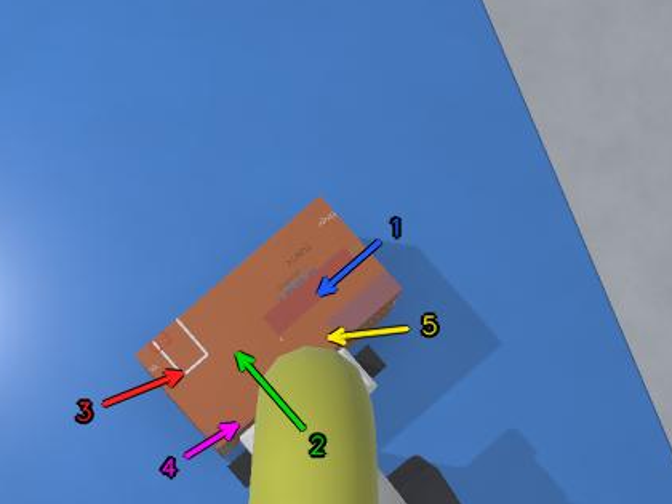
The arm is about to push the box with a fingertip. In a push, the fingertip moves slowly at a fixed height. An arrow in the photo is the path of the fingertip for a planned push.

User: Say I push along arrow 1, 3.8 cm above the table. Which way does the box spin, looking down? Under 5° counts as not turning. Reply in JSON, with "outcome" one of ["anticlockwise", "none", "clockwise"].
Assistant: {"outcome": "none"}
